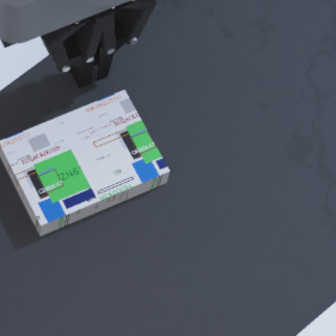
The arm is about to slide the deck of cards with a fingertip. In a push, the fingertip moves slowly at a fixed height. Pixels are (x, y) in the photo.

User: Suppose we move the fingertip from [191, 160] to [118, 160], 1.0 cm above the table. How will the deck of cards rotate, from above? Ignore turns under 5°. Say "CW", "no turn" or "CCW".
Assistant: no turn
